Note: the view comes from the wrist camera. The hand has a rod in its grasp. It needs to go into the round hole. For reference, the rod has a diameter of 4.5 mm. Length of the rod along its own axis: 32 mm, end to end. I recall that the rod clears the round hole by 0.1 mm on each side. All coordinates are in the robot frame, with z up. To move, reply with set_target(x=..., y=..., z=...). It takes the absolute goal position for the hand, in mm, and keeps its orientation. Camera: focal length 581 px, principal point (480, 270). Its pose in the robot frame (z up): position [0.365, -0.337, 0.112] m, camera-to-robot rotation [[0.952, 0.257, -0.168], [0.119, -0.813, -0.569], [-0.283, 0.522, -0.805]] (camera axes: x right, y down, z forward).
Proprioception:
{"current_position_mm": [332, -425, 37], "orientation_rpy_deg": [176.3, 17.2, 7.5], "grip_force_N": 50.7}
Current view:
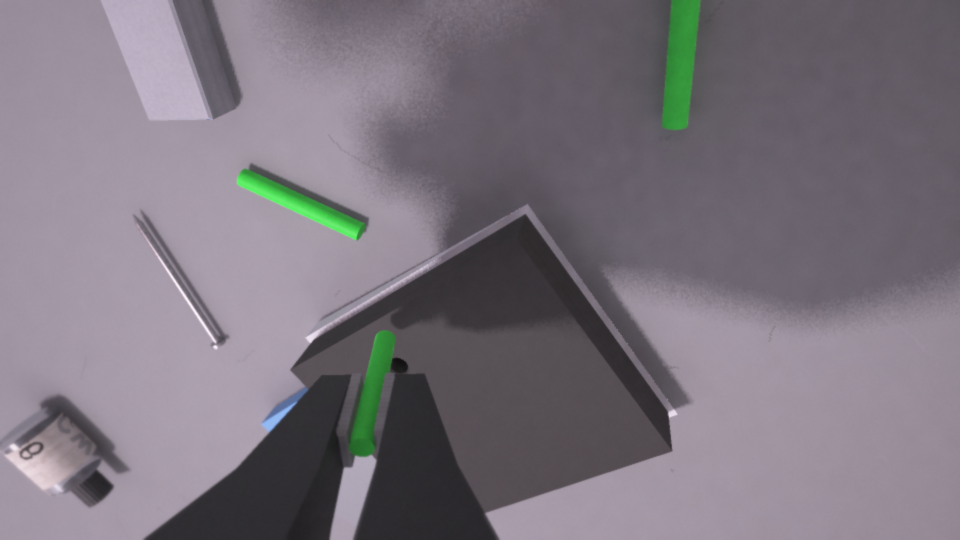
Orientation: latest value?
[176.3, 17.2, 7.5]
